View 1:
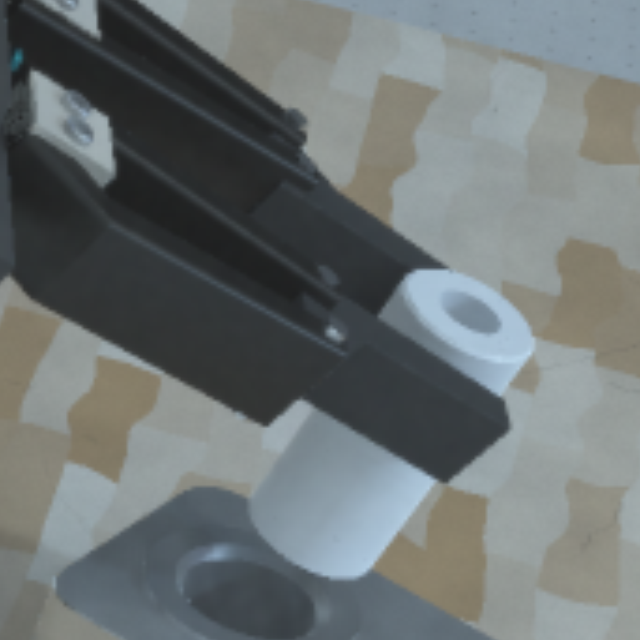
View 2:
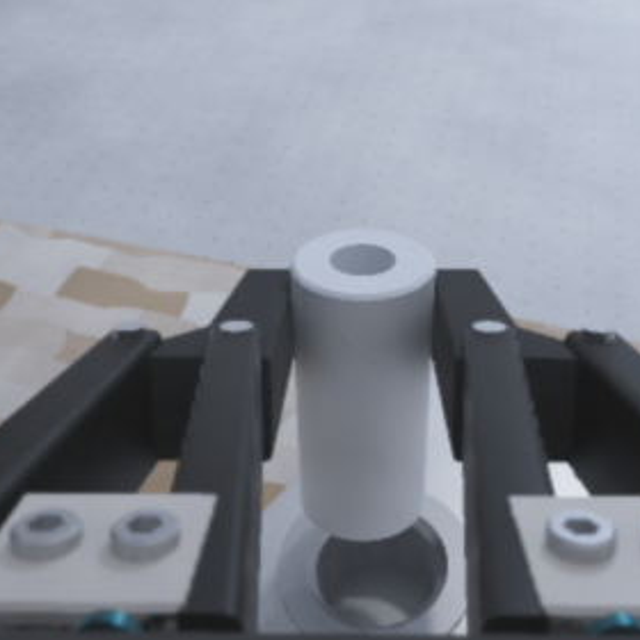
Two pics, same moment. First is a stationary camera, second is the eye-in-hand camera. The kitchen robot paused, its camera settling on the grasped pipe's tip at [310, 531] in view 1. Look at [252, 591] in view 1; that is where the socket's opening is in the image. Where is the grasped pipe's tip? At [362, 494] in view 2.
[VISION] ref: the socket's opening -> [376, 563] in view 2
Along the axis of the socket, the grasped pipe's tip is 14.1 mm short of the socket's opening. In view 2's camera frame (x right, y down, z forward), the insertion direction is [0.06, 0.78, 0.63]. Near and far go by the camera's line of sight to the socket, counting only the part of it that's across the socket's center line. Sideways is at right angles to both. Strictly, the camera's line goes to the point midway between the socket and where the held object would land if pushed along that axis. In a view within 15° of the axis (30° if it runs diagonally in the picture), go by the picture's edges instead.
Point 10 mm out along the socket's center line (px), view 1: [269, 549]
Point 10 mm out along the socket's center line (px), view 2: [374, 534]
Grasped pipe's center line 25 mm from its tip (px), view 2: [362, 393]
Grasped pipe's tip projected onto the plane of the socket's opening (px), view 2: [366, 535]
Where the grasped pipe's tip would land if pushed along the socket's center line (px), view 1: [286, 590]

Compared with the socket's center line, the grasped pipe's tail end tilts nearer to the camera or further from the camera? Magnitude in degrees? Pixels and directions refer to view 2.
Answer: 10.7 deg further

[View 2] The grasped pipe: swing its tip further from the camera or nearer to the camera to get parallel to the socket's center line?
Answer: Further

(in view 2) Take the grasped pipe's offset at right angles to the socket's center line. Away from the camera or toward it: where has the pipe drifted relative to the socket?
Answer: Away from it

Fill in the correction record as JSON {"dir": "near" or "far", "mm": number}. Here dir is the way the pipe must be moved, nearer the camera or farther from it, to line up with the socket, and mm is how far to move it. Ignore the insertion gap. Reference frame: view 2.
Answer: {"dir": "near", "mm": 6.7}

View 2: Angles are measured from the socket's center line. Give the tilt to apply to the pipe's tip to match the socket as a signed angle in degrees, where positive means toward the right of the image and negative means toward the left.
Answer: +3.6°

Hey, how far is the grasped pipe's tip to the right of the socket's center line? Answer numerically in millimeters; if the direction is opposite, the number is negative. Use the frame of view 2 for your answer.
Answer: -1.6

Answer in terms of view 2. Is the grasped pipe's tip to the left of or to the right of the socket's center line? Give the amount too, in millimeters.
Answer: 1.6 mm left
